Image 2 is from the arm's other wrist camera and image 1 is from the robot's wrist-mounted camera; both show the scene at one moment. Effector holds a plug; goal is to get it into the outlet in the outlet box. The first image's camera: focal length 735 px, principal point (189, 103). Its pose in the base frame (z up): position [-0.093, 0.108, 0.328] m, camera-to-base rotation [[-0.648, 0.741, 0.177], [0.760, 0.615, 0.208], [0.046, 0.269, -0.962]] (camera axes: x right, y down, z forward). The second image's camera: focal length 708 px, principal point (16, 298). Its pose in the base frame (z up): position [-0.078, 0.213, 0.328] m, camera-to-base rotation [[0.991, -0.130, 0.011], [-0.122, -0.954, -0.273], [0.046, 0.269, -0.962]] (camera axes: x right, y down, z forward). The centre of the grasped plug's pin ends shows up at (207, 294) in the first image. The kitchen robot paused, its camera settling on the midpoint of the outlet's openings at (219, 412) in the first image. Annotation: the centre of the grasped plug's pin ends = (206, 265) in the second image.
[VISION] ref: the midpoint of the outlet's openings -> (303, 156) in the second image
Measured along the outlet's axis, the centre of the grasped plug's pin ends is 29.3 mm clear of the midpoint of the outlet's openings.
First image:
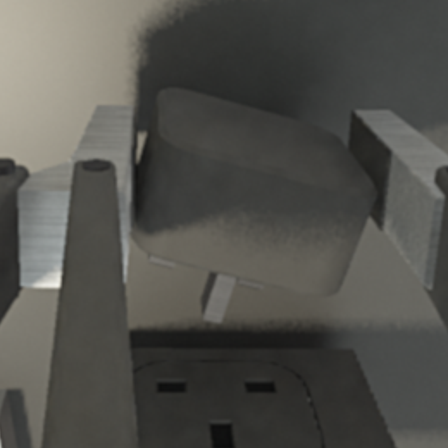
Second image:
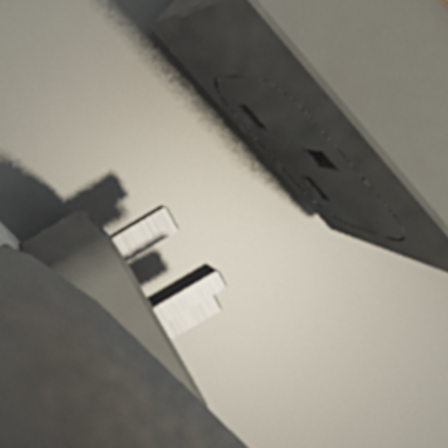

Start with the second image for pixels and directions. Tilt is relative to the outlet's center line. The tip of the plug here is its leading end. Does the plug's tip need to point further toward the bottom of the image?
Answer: No
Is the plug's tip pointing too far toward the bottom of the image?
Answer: Yes
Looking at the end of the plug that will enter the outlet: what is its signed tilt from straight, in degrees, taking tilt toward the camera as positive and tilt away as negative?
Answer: -6°
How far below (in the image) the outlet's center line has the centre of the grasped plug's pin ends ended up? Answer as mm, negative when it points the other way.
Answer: 3
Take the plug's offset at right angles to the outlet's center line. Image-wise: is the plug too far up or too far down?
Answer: Too far down
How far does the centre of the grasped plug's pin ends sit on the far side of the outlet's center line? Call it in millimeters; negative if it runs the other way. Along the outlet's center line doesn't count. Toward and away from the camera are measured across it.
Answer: 4
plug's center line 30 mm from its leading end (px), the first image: (247, 175)
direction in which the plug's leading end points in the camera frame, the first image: [-0.28, 0.92, 0.26]
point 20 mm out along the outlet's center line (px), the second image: (230, 225)
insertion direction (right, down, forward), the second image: [0.70, -0.70, -0.16]
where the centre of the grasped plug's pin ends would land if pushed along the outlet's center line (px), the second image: (309, 168)
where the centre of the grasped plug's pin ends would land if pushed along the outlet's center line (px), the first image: (202, 404)
